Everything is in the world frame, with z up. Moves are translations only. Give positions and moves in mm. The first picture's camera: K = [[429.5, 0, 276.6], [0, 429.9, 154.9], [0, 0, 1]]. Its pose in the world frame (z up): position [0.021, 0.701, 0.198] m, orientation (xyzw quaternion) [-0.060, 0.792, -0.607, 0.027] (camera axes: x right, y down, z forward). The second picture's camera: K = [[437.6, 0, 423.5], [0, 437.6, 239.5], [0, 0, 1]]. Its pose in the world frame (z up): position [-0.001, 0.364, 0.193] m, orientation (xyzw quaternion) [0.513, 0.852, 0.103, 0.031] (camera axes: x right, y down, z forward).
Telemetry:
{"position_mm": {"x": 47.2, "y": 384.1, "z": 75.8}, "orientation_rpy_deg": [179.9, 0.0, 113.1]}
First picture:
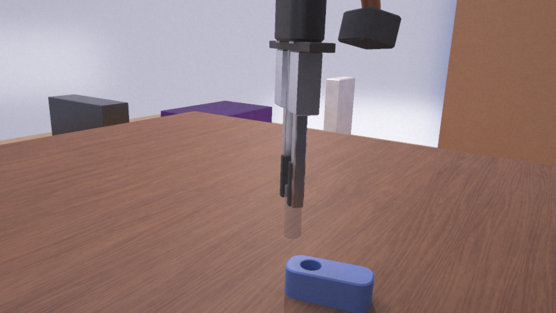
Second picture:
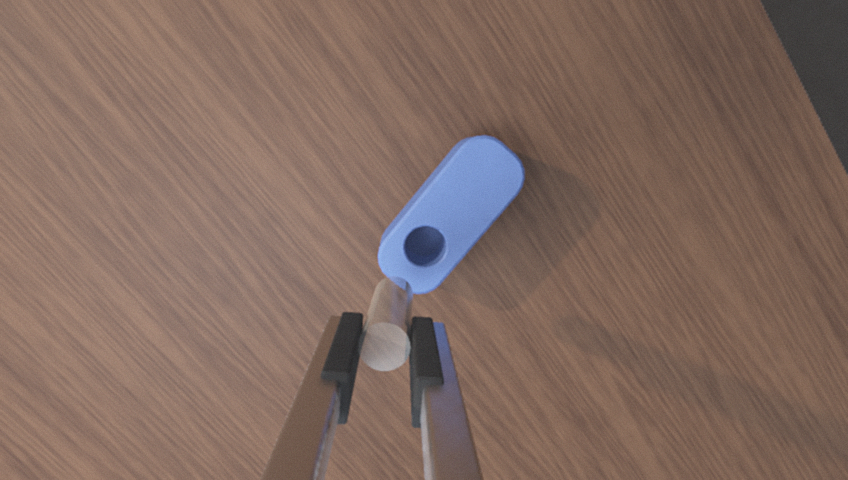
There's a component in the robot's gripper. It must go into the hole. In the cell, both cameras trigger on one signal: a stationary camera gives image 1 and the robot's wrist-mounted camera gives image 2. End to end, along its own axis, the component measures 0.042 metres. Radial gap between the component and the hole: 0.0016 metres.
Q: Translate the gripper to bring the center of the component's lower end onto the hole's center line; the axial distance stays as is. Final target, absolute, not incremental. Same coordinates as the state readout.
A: {"x": 31.0, "y": 389.4, "z": 75.8}
